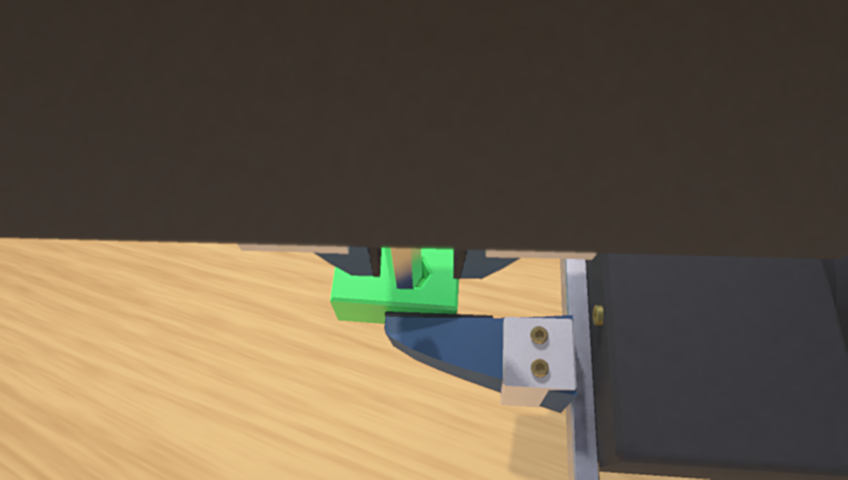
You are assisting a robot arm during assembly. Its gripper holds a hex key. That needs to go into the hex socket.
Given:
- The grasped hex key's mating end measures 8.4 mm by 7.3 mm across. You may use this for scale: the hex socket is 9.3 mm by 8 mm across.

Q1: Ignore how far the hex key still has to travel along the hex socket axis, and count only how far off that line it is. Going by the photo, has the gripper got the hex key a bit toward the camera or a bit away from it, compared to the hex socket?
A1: A bit toward the camera, 4.2 mm.

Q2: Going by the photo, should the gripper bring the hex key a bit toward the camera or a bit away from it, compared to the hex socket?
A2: A bit away from the camera, 4.2 mm.

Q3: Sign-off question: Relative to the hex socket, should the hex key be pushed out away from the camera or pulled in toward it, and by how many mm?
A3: Out away from the camera, 4.2 mm

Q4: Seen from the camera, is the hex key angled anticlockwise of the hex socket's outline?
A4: Yes

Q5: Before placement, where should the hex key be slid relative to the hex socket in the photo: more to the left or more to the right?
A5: It should be slid more to the right.

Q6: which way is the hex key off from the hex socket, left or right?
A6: left

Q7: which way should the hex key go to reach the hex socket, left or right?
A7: right
